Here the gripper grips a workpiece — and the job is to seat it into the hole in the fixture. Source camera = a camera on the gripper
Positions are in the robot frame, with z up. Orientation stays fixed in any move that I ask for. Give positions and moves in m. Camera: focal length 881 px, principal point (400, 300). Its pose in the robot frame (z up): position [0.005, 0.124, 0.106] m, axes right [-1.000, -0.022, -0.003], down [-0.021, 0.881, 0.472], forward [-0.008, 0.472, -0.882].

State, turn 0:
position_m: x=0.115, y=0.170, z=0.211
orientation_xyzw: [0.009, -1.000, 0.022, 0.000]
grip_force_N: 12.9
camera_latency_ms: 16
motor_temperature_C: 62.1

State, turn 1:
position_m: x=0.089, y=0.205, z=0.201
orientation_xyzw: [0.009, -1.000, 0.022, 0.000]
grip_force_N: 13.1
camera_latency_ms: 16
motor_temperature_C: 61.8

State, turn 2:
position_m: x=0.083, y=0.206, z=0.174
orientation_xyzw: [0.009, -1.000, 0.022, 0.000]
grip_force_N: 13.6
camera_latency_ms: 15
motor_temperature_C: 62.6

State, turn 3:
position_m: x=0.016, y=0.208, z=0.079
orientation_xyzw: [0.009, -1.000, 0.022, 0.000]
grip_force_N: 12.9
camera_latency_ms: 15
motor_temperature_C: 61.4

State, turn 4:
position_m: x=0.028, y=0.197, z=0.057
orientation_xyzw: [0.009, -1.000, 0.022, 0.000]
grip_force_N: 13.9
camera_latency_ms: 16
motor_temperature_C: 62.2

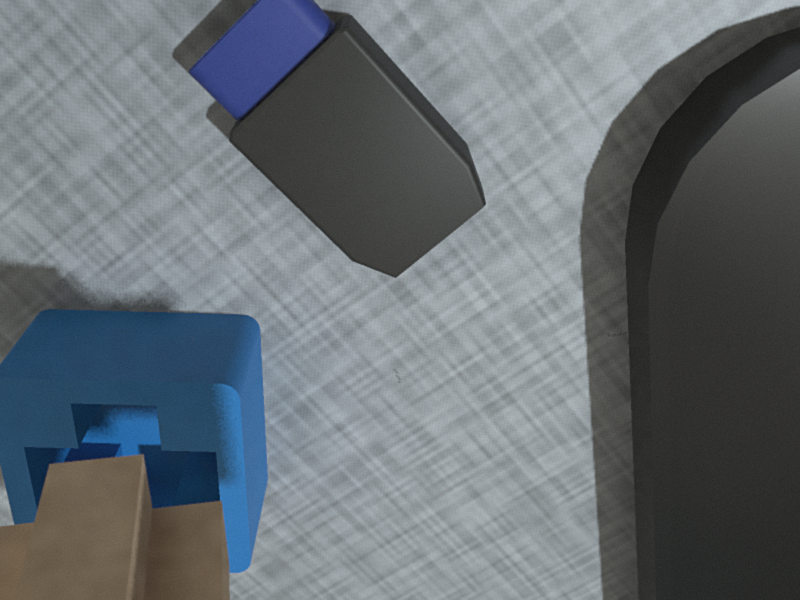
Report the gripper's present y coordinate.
0.197
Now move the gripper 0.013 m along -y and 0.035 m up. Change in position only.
x=0.000, y=-0.013, z=0.035
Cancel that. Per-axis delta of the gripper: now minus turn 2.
x=-0.055, y=-0.009, z=-0.117
